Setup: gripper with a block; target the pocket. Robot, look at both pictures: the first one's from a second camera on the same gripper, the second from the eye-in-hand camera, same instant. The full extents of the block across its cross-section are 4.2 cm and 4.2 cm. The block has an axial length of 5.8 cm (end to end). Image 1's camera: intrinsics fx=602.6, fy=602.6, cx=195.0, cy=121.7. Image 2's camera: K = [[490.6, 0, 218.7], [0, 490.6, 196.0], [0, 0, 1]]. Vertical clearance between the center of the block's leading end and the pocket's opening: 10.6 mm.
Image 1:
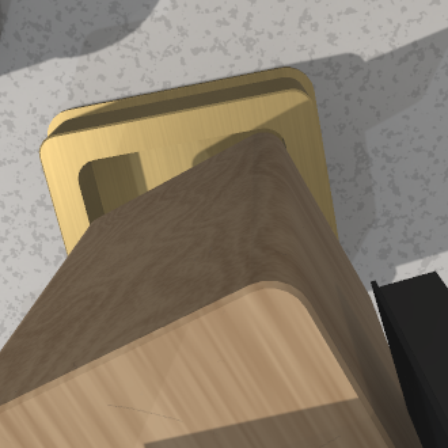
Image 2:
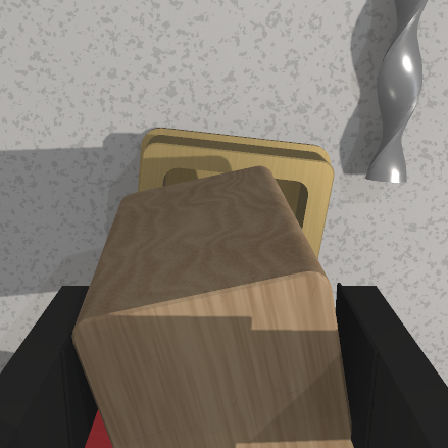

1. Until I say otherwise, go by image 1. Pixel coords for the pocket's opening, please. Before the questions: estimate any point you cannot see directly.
(197, 241)
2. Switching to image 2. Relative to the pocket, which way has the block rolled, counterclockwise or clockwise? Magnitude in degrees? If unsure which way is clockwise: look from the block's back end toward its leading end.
counterclockwise, 19°
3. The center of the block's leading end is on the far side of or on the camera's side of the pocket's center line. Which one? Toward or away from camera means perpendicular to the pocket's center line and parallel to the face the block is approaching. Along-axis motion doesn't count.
camera's side
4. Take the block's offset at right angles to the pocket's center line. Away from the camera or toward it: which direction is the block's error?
Toward the camera.
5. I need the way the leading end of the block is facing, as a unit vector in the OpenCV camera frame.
[-0.06, -0.34, 0.94]
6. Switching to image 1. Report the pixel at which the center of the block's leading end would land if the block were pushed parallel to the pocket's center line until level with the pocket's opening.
(228, 244)
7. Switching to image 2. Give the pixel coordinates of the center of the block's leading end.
(209, 248)
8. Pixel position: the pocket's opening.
(229, 242)
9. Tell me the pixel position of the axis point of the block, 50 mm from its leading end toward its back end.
(220, 367)
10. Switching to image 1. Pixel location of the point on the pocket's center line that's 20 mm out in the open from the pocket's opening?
(192, 291)
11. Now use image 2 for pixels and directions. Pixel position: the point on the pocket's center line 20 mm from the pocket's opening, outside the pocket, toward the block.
(232, 271)
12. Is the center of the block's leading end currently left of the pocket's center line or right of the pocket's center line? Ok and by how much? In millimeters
left, 5.7 mm
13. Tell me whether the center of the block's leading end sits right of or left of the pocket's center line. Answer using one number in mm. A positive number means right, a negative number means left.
-5.7
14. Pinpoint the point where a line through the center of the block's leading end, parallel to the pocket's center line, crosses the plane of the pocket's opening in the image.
(209, 234)
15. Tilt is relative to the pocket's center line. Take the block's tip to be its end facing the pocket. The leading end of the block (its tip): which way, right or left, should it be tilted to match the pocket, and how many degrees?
Right, 2°
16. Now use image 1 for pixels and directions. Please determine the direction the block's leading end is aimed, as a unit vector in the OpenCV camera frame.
[0.10, -0.21, 0.97]
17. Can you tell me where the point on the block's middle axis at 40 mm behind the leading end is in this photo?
(214, 410)
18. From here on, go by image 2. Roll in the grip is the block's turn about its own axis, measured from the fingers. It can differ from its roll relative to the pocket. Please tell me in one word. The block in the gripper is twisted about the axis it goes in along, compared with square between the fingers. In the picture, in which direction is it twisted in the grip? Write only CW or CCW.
CCW
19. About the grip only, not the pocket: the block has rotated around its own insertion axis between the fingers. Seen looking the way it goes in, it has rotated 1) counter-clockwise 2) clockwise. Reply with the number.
1
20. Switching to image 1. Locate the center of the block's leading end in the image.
(228, 269)
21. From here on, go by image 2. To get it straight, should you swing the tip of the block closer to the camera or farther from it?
farther
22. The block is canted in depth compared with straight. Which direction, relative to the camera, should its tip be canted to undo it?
Away from the camera
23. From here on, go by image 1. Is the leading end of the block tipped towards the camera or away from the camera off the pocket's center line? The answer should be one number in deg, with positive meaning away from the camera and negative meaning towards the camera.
+2
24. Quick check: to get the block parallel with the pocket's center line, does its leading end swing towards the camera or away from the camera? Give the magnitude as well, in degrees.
towards, 2°
